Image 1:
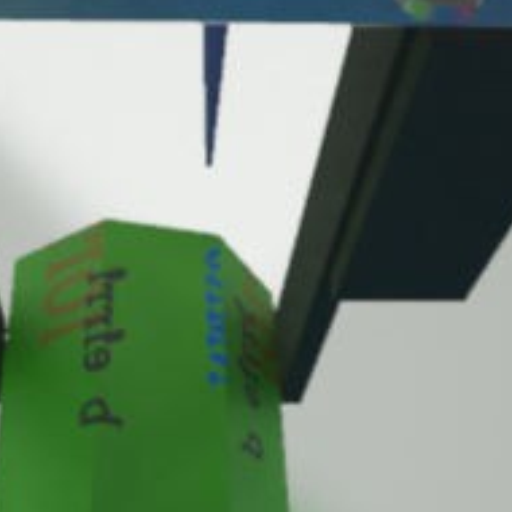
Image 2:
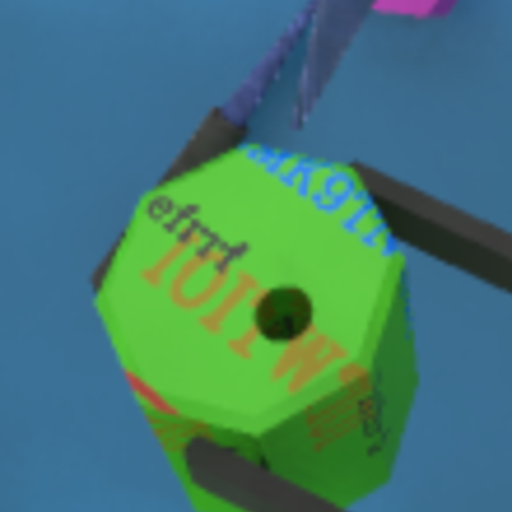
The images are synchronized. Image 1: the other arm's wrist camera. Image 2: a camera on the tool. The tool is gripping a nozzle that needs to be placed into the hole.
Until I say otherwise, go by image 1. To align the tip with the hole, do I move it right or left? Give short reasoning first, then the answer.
Tip at [208, 166], hole at [119, 271]
Gap along the axis ≈ 22.7 mm
Pushed straight in, it lands at [212, 287]
Its miss has a component of 93.6 px right
Scale that way ≈ 7.34 px/mm
Offset = 93.6 / 7.34 = 12.8 mm
Answer: Left
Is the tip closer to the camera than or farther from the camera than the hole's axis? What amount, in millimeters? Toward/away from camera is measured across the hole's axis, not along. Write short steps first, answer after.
Image 1: tip at [208, 166], hole at [119, 271]
Image 2: tip at [296, 126], hole at [283, 313]
Let g be the gap along the axis, d the offset away from image 1's camera, and s the offset to the right in image 1
s ≈ 12.7 mm
In image 1 it looks 16.3 mm out along the axis: 0.78 g - 0.62 d + 0.04 s = 16.3
In image 2 it looks 19.3 mm out along the axis: 0.39 g + 0.67 d + 0.63 s = 19.3
Solving: g = 23.0 mm, d = 3.5 mm
Answer: Farther, 3.5 mm
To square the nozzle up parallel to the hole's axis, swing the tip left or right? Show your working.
Tip at [208, 166]
20 mm back along its center line: [214, 50]
If it were straight, that would be at [206, 75]
The difference has a component of 6.7 px right
At about 6.28 px/mm, that's 6.7 / 6.28 = 1.1 mm
Its tail end leans asin(1.1 / 20) = 3° that way, so its tip points left
Answer: Right
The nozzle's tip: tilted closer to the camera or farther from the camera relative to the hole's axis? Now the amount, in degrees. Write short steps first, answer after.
Tip at [208, 166]
20 mm back along its center line: [214, 50]
If it were straight, that would be at [206, 75]
The difference has a component of 28.3 px closer to the camera
At about 5.26 px/mm, that's 28.3 / 5.26 = 5.4 mm
Its tail end leans asin(5.4 / 20) = 16° that way, so its tip points farther from the camera
Answer: Farther, 16°
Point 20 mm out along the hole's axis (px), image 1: [122, 162]
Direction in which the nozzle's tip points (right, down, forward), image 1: [-0.05, 0.97, -0.24]
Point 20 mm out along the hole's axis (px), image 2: [264, 243]
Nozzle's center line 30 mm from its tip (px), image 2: [344, 4]
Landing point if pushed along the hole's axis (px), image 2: [314, 213]
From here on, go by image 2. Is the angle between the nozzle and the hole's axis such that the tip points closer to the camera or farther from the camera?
Farther
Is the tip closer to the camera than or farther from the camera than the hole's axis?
Farther
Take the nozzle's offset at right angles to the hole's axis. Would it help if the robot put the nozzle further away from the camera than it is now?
No
